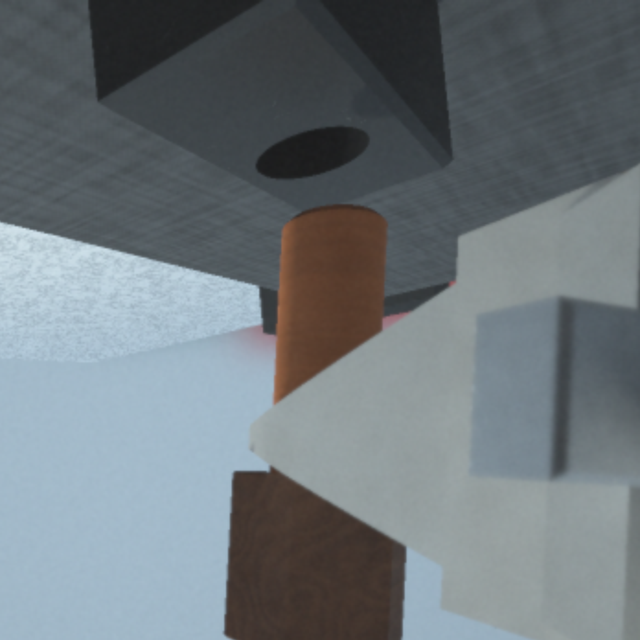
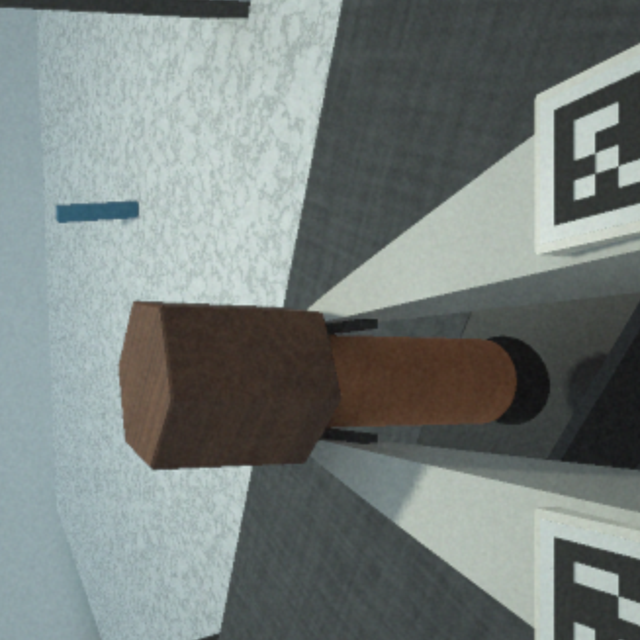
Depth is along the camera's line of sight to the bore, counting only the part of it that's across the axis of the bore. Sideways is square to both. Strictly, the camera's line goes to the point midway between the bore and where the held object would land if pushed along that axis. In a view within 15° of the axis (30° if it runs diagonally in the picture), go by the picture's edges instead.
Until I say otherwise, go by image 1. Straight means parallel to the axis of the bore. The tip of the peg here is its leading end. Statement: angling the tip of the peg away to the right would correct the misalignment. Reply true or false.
false
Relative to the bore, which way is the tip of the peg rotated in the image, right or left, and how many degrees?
Right, 8 degrees
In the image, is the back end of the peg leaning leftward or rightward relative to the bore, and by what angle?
Leftward, 8°
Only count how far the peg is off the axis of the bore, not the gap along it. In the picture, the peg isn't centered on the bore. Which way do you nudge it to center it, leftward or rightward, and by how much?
Leftward, 3.3 mm
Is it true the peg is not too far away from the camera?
Yes
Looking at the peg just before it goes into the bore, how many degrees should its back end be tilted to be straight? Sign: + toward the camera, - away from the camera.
-4°
